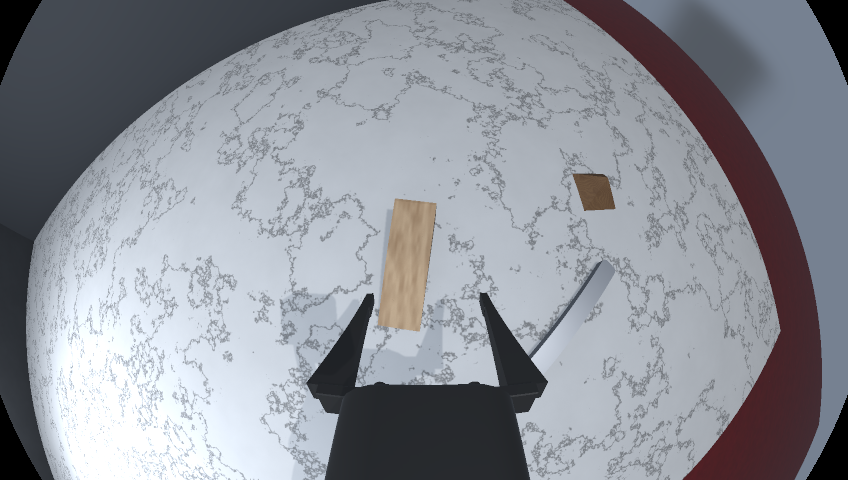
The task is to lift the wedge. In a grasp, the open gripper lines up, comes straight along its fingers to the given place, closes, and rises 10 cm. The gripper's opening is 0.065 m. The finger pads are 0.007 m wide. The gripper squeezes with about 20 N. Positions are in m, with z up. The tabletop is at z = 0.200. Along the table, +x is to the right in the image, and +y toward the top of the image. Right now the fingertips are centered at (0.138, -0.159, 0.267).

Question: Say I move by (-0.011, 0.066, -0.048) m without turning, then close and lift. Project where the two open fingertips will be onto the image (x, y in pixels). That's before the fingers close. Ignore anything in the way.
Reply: (375, 227) and (451, 226)

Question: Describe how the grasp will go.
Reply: It's held firmly, and lifts cleanly.

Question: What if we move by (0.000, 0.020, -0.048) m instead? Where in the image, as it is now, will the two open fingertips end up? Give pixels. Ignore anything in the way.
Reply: (385, 280) and (467, 280)

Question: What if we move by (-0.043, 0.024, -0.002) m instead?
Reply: (314, 260) and (409, 261)

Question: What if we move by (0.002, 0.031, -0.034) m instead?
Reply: (386, 262) and (471, 262)

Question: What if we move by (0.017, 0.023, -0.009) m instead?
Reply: (403, 265) and (499, 264)

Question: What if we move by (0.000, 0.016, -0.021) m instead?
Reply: (379, 279) and (472, 278)

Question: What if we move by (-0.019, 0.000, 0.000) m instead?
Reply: (344, 296) and (449, 297)

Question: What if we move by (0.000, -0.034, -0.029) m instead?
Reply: (380, 350) and (473, 349)

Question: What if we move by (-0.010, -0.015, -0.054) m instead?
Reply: (373, 324) and (455, 324)
